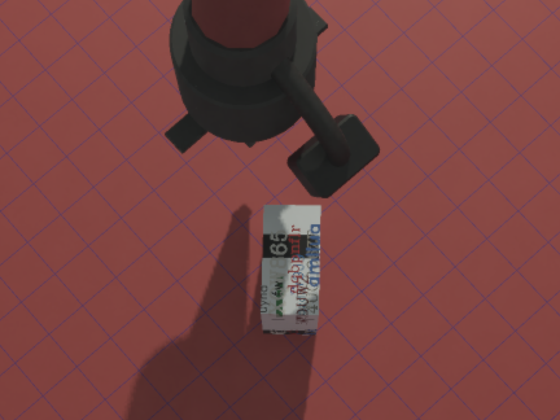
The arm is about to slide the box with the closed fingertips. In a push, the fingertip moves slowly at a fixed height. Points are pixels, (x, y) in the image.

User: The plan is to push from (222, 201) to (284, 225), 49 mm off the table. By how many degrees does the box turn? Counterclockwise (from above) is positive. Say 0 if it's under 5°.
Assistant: -17
